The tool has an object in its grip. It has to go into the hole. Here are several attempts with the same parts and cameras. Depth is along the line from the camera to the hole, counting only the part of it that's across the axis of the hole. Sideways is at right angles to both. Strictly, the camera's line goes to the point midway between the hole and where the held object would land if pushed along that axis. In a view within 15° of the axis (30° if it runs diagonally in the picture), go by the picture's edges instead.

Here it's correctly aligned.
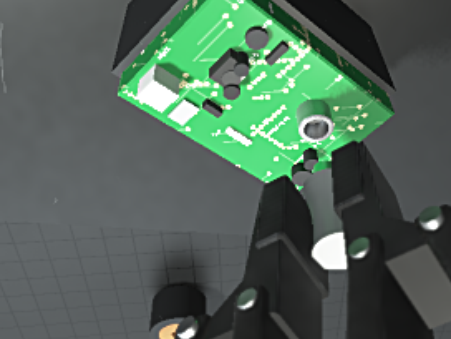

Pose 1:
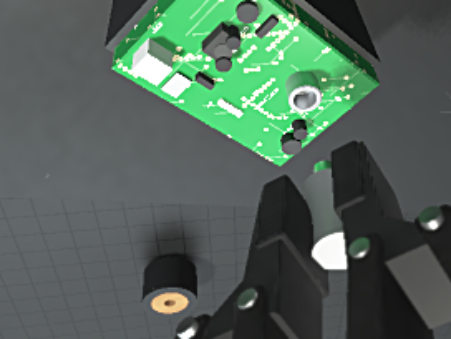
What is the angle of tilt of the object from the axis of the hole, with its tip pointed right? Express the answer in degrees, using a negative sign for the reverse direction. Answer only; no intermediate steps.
2

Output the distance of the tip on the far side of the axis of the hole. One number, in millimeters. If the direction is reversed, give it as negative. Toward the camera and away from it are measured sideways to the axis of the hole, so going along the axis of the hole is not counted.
1.5

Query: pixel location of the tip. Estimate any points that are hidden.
(324, 168)

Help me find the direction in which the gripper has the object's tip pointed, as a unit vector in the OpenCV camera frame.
[-0.12, -0.61, 0.78]

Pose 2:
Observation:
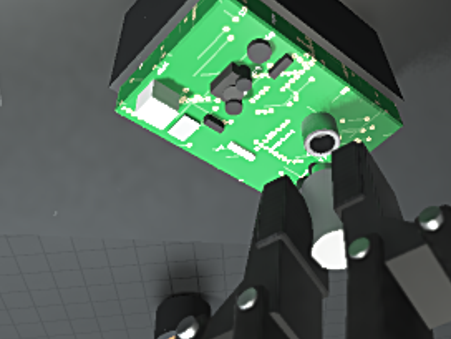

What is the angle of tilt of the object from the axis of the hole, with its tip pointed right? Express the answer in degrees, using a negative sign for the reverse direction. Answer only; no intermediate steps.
-1

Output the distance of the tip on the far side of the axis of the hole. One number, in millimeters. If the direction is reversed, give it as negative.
1.4

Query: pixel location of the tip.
(322, 170)

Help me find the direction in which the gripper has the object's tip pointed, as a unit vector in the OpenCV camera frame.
[-0.13, -0.58, 0.81]

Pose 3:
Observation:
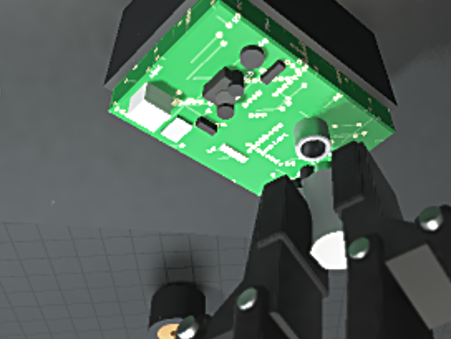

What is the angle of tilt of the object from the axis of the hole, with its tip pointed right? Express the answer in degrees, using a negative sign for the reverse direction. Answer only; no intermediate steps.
0

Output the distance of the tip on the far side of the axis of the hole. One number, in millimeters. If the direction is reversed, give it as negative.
-0.8

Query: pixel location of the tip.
(325, 168)

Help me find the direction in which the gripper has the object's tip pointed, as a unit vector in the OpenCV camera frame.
[-0.10, -0.60, 0.79]

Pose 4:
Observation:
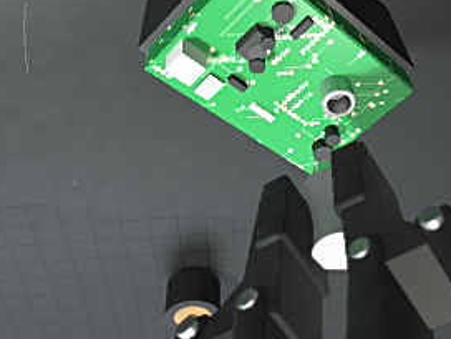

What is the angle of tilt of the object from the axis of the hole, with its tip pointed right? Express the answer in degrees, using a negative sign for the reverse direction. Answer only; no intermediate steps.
0

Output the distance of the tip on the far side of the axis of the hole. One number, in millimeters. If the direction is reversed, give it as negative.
2.2

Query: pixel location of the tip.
(324, 168)

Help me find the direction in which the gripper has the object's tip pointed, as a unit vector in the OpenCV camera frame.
[-0.12, -0.61, 0.78]

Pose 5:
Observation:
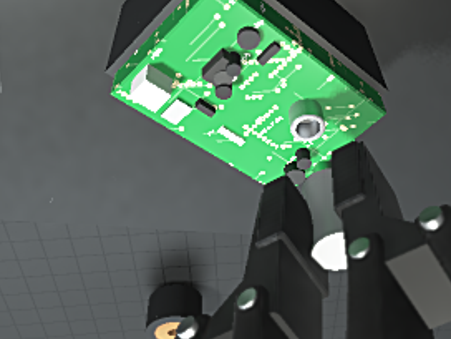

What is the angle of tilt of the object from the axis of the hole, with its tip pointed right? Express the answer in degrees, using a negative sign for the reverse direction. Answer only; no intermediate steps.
0

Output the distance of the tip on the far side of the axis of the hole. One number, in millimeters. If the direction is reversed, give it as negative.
-0.6

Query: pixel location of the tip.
(324, 168)

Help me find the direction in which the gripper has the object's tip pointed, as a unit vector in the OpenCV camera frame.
[-0.12, -0.61, 0.78]

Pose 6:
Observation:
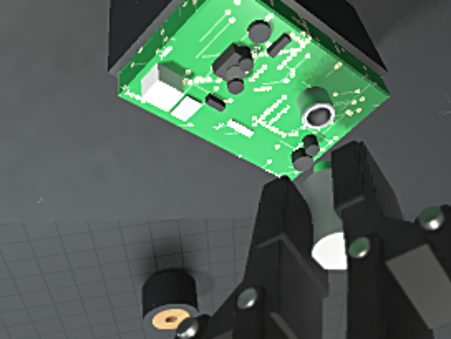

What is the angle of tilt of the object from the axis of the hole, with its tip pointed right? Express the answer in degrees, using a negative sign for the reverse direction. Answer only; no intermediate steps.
5

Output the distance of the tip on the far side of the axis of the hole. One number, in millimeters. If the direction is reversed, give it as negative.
-1.3

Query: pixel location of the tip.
(324, 168)

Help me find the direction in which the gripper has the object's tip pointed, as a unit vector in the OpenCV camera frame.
[-0.12, -0.61, 0.78]

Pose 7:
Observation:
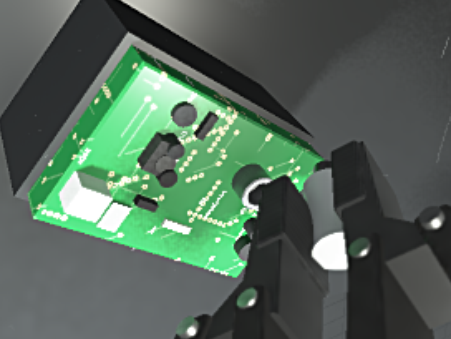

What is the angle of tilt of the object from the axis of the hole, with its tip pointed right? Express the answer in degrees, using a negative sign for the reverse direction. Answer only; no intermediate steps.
23

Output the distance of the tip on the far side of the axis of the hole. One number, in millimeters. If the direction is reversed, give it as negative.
-0.3

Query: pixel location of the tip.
(324, 168)

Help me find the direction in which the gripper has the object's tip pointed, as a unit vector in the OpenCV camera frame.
[-0.12, -0.61, 0.78]
